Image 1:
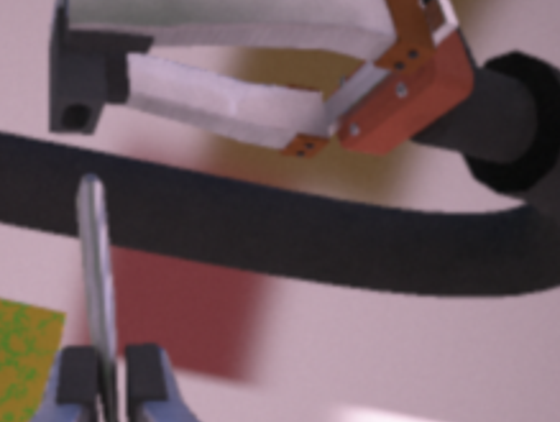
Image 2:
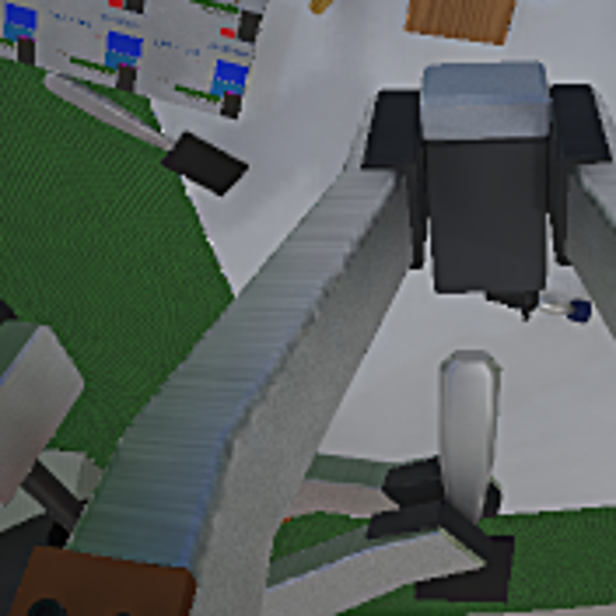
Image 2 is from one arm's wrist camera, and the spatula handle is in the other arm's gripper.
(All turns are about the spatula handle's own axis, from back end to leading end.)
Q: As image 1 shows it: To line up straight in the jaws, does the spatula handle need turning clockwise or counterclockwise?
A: counterclockwise

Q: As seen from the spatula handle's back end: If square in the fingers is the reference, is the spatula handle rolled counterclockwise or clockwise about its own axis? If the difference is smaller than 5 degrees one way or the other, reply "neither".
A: clockwise
